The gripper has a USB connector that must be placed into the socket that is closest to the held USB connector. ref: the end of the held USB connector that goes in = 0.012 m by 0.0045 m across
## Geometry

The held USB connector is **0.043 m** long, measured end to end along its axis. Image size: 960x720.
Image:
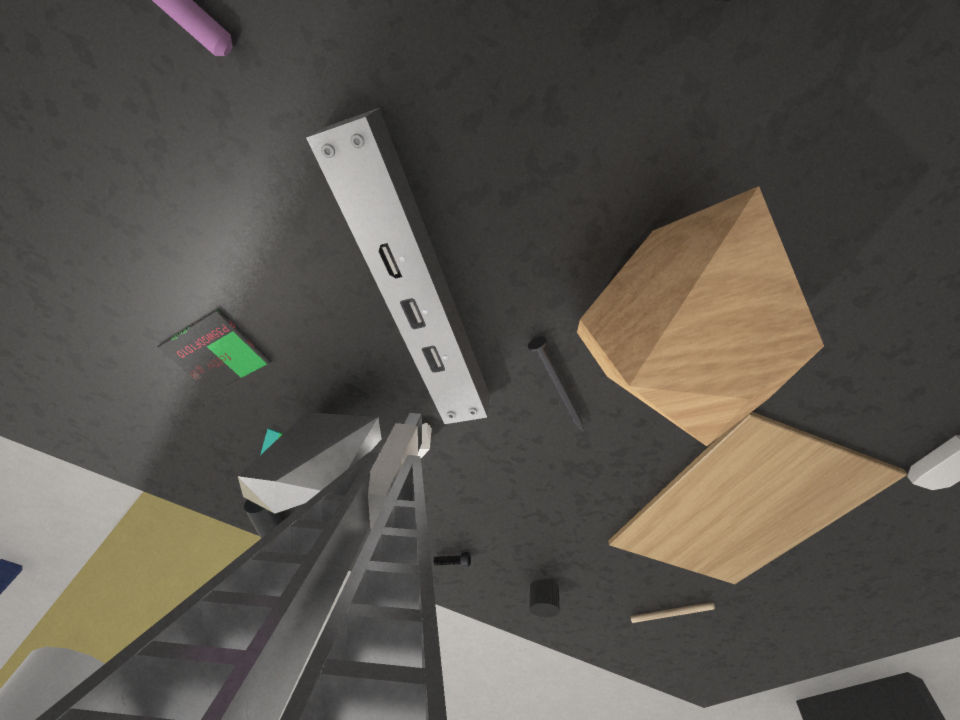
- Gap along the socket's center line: 44.0 mm

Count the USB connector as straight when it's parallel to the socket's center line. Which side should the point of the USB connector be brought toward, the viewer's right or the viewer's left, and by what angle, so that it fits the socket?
The viewer's left, 5°

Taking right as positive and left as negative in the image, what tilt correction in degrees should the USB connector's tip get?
-5°
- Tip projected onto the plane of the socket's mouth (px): [436, 353]
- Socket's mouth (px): [433, 359]
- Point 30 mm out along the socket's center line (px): [420, 407]

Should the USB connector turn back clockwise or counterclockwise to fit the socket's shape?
counterclockwise

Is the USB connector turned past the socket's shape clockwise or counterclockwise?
clockwise
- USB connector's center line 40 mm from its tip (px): [381, 505]

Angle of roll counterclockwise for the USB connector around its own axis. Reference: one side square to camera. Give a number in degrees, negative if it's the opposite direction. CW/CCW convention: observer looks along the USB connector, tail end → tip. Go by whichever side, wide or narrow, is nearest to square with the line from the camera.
21
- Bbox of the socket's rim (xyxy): [423, 346, 443, 371]
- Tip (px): [415, 427]
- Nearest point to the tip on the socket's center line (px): [412, 434]

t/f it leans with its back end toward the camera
true

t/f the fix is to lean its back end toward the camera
false

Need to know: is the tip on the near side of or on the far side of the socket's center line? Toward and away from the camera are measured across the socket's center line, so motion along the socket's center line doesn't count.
Near side

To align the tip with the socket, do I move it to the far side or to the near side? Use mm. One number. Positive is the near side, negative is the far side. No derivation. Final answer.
-3.7
